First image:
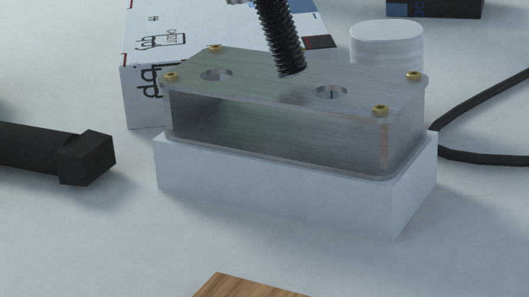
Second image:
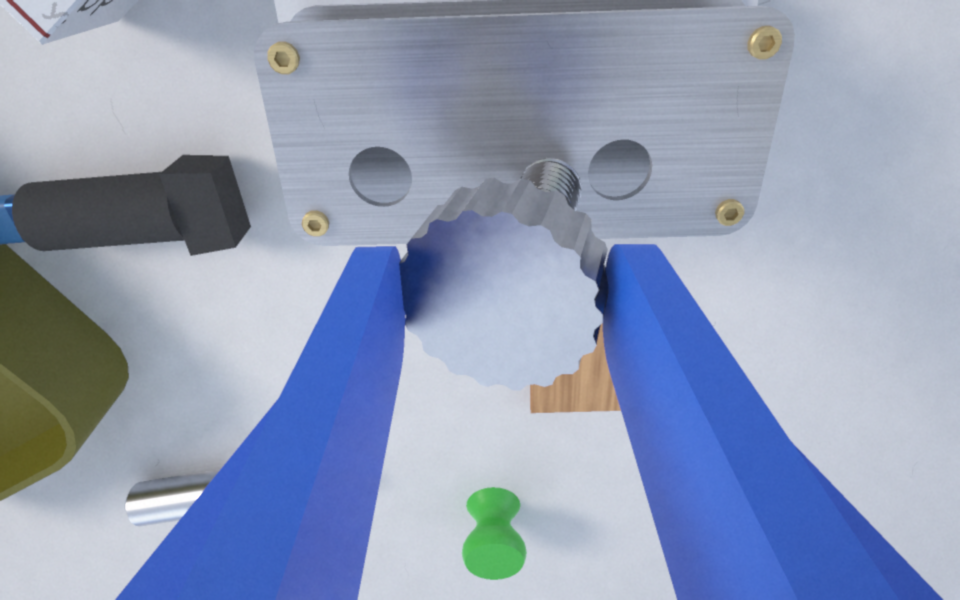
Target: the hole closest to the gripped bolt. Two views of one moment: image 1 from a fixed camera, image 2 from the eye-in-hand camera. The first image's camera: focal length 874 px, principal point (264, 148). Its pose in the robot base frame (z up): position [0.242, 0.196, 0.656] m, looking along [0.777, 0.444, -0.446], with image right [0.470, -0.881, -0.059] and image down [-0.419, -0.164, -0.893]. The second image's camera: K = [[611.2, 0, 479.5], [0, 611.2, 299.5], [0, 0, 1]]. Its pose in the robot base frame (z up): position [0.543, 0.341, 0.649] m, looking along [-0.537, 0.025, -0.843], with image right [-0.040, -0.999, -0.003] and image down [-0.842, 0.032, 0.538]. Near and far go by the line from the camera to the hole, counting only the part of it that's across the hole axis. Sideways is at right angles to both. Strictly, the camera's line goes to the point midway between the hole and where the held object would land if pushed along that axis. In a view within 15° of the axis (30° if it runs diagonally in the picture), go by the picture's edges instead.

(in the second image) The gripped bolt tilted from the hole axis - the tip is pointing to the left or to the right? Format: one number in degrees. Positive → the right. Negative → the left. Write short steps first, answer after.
Tip at (551, 186)
30 mm back along its center line: (513, 266)
If it were straight, that would be at (570, 265)
The difference has a component of 53.5 px to the left
At about 6.78 px/mm, that's 53.5 / 6.78 = 7.9 mm
Its tail end leans asin(7.9 / 30) = 15° that way, so its tip points to the right
Final answer: +15

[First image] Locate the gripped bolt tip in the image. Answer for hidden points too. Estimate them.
(293, 72)

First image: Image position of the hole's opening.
(329, 91)

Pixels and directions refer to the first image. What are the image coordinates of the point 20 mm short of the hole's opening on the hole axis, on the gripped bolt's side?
(328, 37)

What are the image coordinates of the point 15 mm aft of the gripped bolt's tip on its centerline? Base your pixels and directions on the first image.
(280, 33)

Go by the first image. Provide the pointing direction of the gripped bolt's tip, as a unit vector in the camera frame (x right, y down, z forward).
[0.31, 0.90, 0.32]

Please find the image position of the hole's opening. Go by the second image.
(620, 170)

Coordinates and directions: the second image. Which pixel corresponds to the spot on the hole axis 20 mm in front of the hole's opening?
(642, 213)

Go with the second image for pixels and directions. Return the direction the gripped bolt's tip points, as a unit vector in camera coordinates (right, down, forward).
[0.28, -0.54, 0.79]

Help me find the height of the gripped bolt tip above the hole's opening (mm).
5.6

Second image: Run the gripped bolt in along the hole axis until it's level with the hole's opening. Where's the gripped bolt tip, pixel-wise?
(548, 176)

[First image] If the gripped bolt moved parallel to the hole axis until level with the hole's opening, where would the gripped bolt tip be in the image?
(293, 87)
